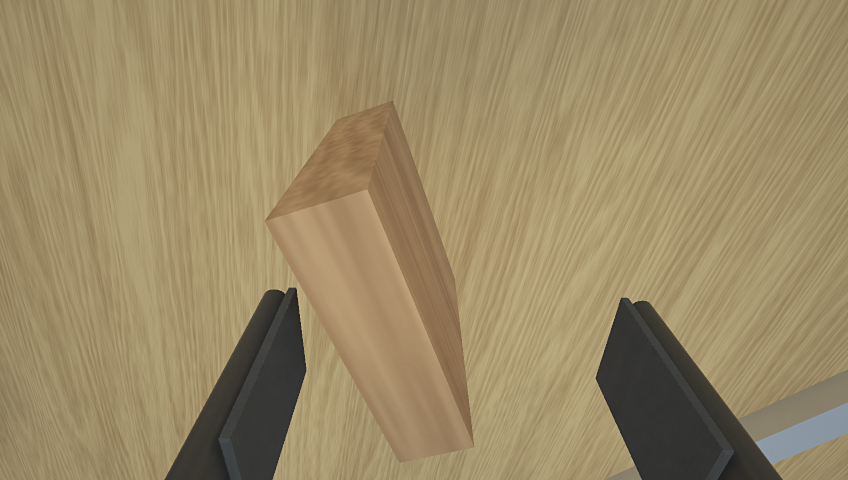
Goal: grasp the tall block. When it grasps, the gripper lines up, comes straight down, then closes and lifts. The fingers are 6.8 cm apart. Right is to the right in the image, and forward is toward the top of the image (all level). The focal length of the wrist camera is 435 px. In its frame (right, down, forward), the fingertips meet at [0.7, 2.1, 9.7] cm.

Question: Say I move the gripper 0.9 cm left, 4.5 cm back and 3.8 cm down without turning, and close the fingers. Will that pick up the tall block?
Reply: No

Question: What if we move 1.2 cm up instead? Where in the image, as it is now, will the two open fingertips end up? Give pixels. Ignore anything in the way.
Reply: [287, 373] and [629, 382]

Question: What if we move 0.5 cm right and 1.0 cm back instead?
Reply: [327, 363] and [617, 370]

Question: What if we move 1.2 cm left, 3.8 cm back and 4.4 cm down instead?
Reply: [312, 330] and [504, 336]

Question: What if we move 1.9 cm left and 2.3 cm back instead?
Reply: [237, 403] and [511, 410]
